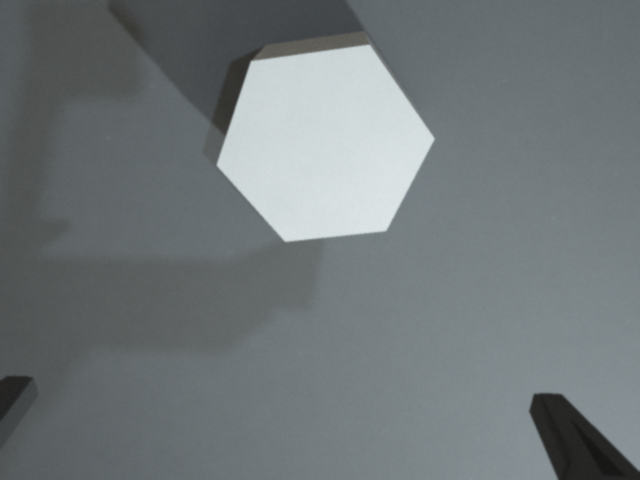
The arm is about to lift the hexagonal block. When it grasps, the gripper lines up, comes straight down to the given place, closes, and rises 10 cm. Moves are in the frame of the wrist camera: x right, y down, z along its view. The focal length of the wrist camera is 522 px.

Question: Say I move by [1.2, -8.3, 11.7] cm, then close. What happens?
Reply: It's held firmly, and lifts cleanly.

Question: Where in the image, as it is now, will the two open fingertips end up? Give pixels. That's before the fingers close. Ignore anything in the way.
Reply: [209, 120] and [448, 125]

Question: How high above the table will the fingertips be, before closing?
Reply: 1.6 cm

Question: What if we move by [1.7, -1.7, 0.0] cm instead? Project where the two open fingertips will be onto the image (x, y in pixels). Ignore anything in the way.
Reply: [115, 305] and [611, 320]
